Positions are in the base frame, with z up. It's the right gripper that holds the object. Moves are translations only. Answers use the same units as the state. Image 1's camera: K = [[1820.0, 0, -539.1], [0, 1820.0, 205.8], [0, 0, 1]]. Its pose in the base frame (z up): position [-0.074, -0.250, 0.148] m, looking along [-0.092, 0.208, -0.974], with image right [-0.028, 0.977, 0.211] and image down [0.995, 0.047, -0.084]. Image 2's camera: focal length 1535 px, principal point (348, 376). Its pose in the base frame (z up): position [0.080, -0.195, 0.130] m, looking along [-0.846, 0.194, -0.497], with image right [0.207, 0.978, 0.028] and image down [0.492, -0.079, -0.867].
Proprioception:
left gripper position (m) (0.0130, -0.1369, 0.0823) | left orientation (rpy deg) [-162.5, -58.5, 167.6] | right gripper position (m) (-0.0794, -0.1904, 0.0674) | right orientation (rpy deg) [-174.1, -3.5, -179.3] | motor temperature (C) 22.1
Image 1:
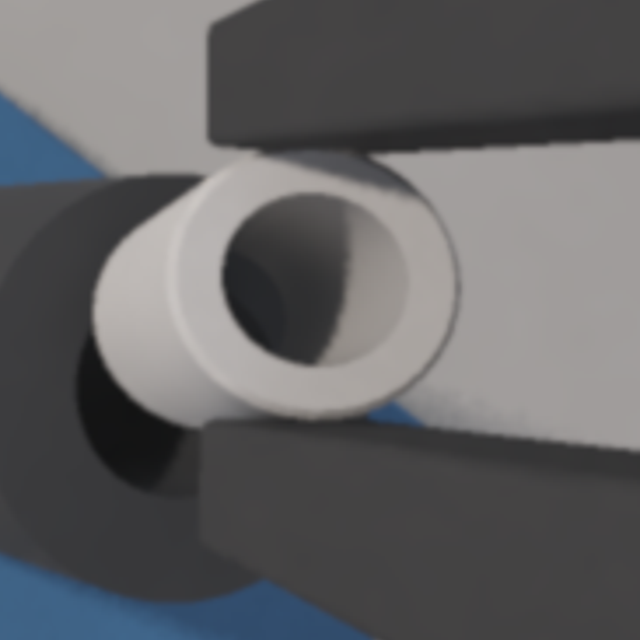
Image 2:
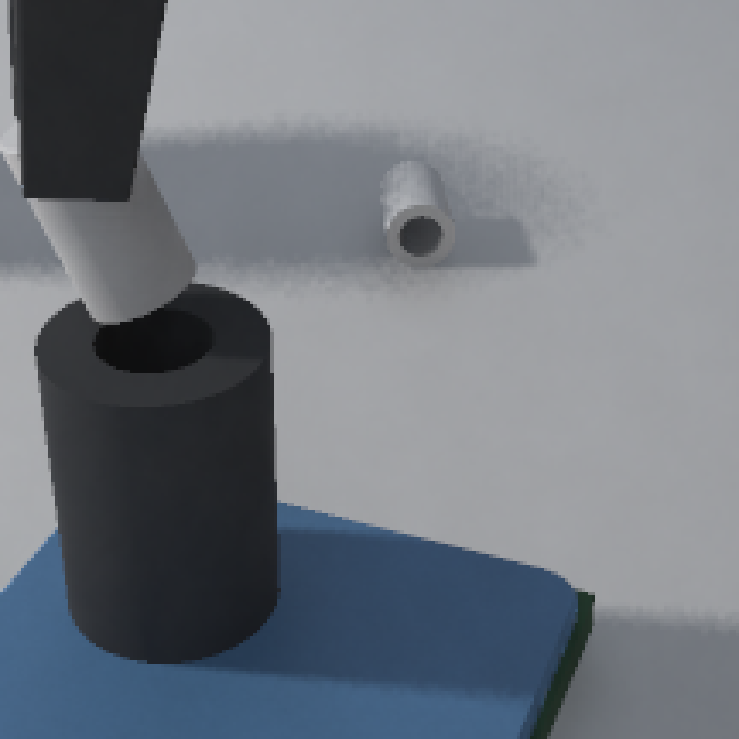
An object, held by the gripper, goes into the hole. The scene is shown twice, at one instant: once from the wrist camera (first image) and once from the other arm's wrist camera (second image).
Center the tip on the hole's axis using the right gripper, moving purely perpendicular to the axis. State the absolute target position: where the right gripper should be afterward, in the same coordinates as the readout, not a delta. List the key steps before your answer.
Now at (-0.0794, -0.1904, 0.0674)
Move by (0.0045, 0.0005, -0.0003)
x: -0.0794 + 0.0045 = -0.0749
y: -0.1904 + 0.0005 = -0.1899
z: 0.0674 - 0.0003 = 0.0671
Final answer: (-0.0749, -0.1899, 0.0671)
